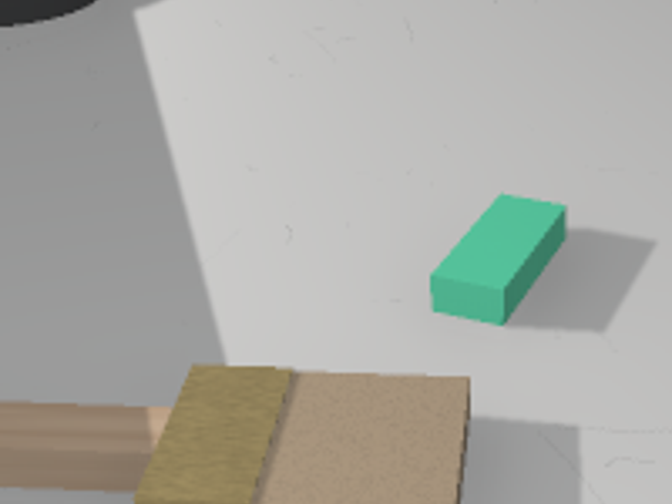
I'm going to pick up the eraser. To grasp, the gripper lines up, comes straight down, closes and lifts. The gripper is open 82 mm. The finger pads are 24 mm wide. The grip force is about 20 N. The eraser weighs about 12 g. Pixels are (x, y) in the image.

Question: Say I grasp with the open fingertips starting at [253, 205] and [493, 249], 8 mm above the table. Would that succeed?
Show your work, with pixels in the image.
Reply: Way in: a finger hits the eraser at [486, 256].
Answer: No.
